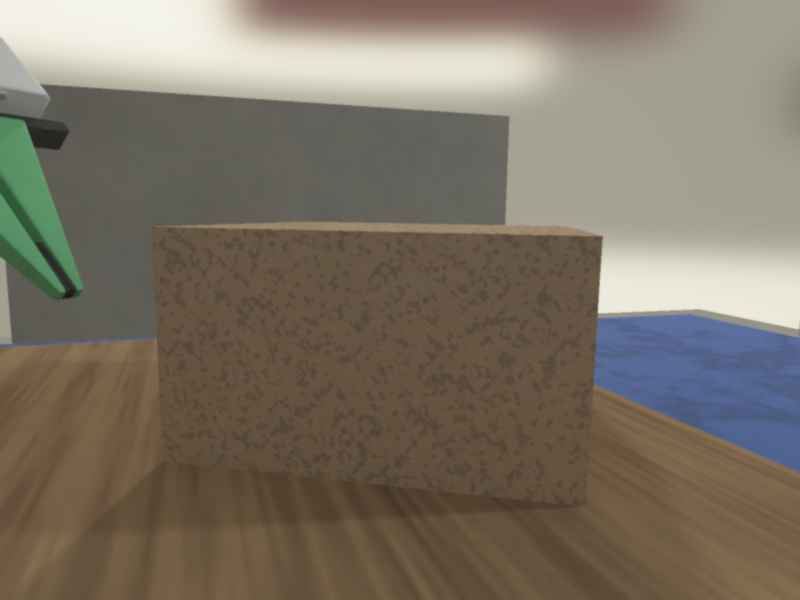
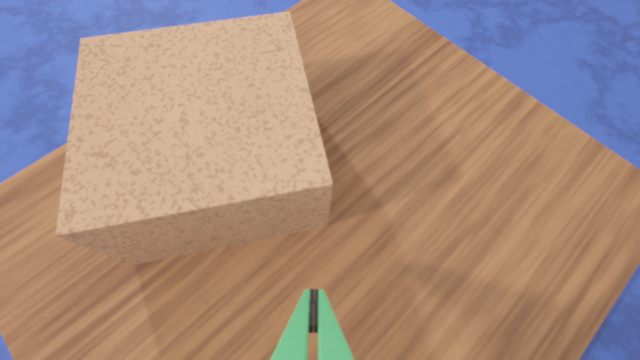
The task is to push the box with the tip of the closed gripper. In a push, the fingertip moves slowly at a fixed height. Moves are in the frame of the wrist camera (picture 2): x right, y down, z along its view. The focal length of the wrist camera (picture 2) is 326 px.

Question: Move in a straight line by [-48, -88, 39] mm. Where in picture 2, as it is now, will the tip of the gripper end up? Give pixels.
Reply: [235, 121]

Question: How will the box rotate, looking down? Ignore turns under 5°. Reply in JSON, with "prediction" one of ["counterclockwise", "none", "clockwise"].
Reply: {"prediction": "counterclockwise"}

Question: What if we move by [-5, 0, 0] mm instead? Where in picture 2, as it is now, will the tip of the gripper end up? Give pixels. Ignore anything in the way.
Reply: [303, 292]

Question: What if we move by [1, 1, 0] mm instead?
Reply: [316, 294]
